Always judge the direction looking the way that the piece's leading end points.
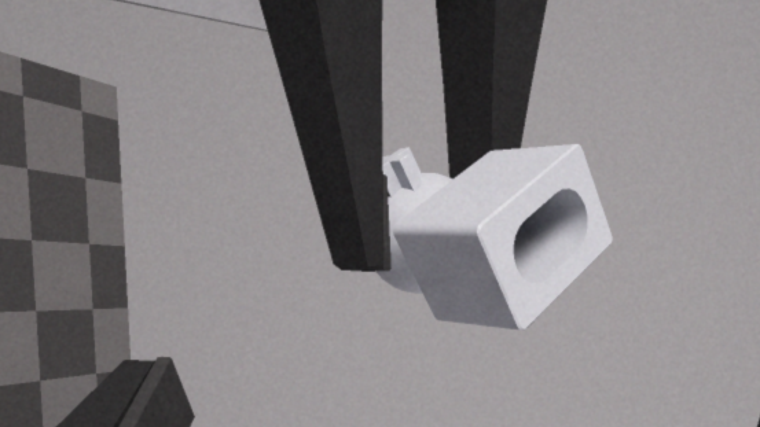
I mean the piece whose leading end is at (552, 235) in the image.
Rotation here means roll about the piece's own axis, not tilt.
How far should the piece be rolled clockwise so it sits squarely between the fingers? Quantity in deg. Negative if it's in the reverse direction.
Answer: -30
